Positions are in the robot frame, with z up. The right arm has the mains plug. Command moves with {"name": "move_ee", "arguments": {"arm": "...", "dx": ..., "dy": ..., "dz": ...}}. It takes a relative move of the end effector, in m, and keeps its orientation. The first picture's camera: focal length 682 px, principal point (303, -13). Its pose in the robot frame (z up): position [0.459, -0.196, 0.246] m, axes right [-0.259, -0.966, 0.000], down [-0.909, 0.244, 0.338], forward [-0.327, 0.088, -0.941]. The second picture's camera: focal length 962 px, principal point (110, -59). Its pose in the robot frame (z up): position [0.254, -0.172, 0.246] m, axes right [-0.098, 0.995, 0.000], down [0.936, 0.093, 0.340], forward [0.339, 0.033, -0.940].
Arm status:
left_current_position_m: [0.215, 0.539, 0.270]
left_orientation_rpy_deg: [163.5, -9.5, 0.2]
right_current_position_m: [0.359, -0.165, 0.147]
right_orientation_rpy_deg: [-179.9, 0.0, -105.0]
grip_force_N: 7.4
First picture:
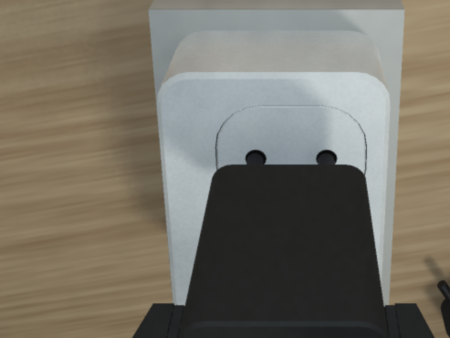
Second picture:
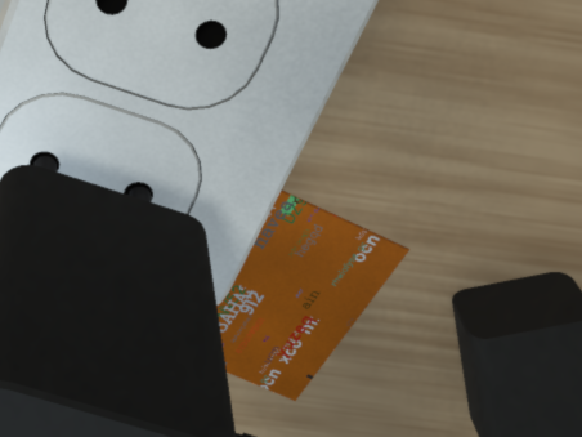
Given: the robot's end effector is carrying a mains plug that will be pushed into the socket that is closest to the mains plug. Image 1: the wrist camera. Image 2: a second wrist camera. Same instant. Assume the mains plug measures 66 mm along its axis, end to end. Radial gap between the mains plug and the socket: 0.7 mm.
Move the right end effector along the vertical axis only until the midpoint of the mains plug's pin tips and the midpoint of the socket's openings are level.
{"name": "move_ee", "arguments": {"arm": "right", "dx": 0.000, "dy": 0.000, "dz": 0.000}}
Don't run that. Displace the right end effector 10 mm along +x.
{"name": "move_ee", "arguments": {"arm": "right", "dx": 0.010, "dy": 0.000, "dz": 0.000}}
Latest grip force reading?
7.4 N
